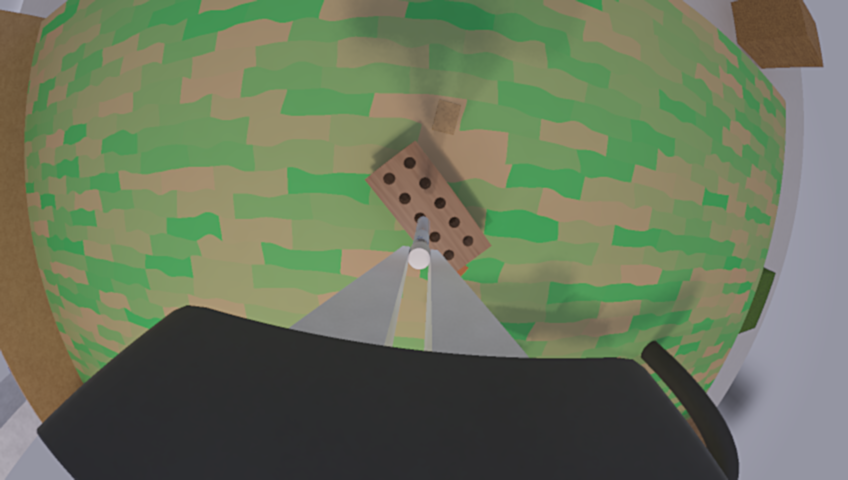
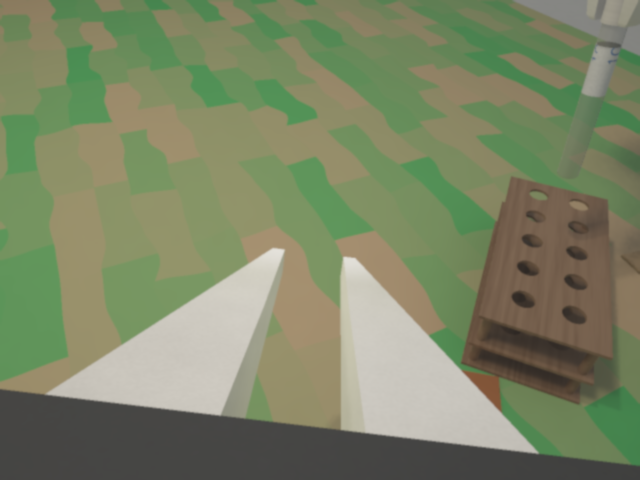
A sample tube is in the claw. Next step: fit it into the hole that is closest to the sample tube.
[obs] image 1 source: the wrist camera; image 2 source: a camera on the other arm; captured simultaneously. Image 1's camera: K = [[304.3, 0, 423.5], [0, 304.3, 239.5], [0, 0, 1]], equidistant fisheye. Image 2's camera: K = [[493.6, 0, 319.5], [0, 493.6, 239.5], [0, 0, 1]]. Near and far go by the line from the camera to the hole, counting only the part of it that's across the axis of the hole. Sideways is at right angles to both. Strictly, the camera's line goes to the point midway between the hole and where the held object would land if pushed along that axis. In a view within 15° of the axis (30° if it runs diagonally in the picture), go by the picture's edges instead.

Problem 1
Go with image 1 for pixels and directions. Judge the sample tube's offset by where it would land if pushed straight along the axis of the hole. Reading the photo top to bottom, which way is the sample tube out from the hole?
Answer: Toward the top

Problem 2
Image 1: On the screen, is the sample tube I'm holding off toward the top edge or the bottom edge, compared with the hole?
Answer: top

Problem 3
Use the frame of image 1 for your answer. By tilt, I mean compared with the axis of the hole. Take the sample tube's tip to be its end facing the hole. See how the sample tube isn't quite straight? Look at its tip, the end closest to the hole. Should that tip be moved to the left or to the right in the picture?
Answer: Left

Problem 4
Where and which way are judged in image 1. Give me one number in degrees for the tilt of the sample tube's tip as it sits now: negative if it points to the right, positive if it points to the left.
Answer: -6°
